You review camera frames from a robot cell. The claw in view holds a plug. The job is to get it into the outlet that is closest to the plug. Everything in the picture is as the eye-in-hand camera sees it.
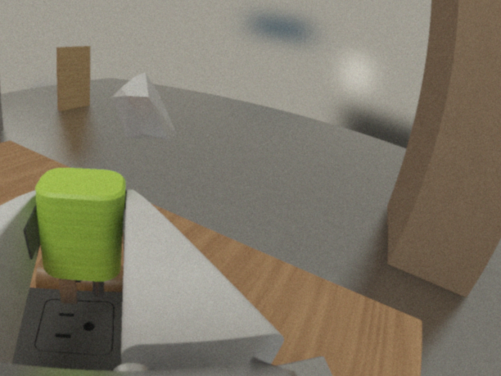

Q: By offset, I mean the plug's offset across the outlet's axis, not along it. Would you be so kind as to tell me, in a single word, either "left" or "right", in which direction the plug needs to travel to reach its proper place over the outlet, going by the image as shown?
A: left
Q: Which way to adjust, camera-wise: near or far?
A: Far.
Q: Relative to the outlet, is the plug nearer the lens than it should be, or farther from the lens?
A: Nearer
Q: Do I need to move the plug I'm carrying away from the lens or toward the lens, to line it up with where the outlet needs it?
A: I need to move it away from the lens.
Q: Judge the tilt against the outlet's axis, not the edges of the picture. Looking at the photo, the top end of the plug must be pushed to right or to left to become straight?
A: left
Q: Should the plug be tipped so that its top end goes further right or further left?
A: left
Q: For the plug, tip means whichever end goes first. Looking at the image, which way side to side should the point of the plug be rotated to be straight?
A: Right
